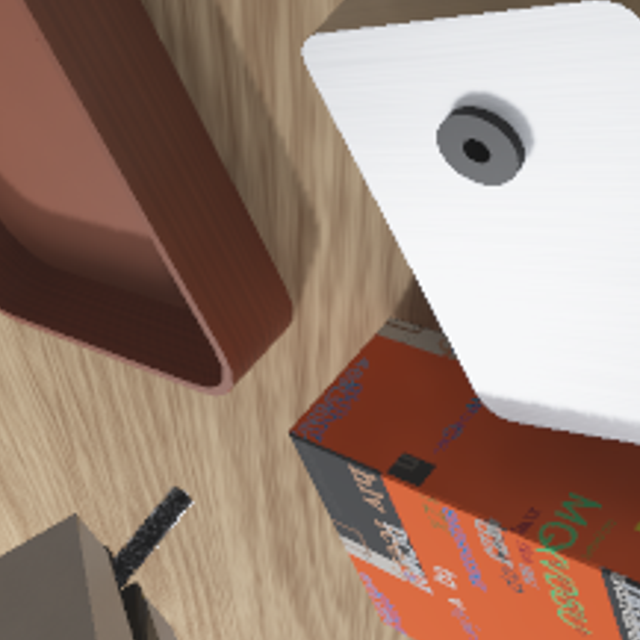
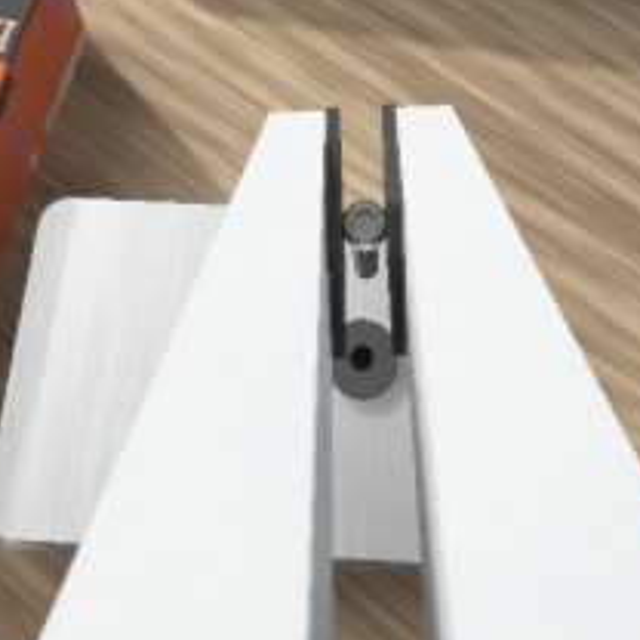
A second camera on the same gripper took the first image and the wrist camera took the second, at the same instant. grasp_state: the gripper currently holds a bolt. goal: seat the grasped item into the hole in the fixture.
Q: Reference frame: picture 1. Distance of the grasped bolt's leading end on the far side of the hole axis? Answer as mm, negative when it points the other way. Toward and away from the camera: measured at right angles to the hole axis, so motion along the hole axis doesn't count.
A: -0.6
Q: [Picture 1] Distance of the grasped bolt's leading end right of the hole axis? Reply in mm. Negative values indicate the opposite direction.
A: -1.0
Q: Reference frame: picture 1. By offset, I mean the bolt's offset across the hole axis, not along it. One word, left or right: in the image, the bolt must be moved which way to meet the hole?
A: right
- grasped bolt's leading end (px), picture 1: (182, 494)
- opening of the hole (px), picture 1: (476, 151)
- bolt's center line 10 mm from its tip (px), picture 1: (127, 561)
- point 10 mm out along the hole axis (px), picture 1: (434, 202)
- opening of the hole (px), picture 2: (362, 357)
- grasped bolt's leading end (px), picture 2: (366, 266)
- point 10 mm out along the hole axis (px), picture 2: (361, 346)
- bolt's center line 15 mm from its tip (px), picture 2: (364, 233)
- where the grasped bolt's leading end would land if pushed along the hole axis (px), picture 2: (369, 357)
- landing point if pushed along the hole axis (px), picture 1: (472, 143)
